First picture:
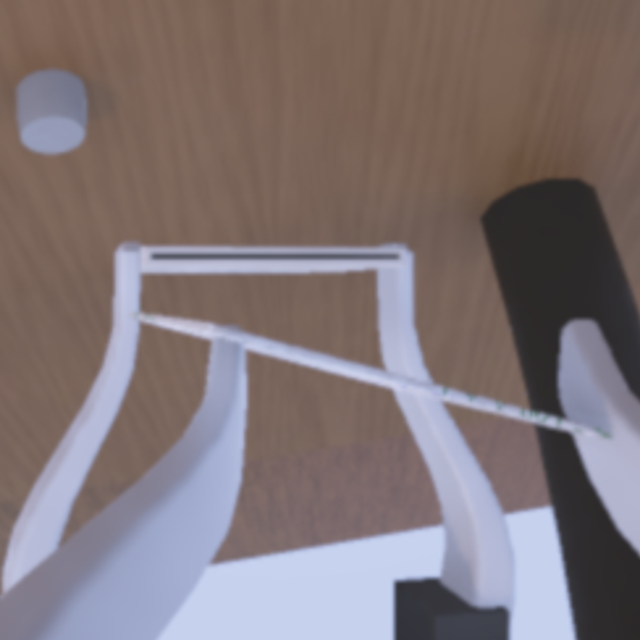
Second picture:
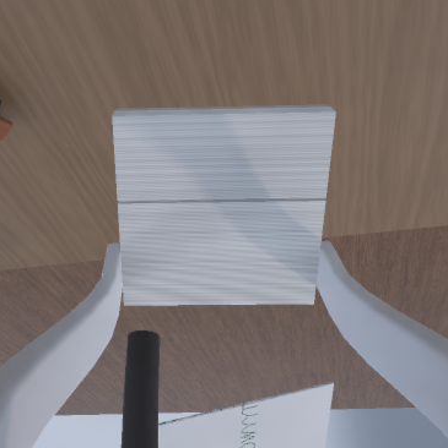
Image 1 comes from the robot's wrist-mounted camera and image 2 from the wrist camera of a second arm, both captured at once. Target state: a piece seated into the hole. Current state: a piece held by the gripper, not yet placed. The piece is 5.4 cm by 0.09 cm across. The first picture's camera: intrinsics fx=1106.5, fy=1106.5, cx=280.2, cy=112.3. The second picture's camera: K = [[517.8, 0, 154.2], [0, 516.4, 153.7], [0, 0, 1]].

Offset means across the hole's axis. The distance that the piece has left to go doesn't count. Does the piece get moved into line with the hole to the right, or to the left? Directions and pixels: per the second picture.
left

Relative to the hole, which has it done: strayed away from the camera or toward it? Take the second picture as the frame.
toward

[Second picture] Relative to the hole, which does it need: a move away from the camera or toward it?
away

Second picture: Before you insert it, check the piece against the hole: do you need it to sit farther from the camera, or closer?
Farther
